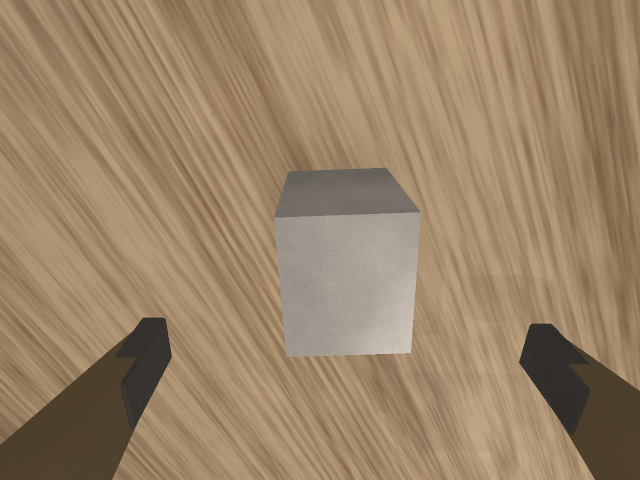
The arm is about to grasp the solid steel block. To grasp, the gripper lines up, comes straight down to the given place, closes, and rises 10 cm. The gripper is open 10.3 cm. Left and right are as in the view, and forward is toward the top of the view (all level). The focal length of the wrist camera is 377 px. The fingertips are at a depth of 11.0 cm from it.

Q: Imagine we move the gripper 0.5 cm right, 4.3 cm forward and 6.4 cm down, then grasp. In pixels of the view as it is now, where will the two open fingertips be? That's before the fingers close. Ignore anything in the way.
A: [222, 148] and [477, 154]

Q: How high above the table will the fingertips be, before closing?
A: 4.0 cm

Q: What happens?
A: The fingers miss it, and close on air.

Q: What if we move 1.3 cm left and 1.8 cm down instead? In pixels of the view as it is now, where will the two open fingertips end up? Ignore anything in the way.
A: [149, 303] and [457, 308]

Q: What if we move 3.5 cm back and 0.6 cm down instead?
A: [191, 411] and [493, 415]

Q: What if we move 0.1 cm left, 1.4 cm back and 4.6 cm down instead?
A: [213, 295] and [459, 299]

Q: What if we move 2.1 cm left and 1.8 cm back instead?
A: [109, 385] and [442, 389]

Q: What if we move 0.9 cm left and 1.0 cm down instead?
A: [152, 318] and [479, 323]

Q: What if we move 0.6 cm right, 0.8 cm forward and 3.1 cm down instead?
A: [215, 263] and [502, 268]

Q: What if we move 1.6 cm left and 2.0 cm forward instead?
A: [99, 275] and [482, 282]

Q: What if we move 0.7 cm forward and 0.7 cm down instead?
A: [174, 303] and [517, 309]
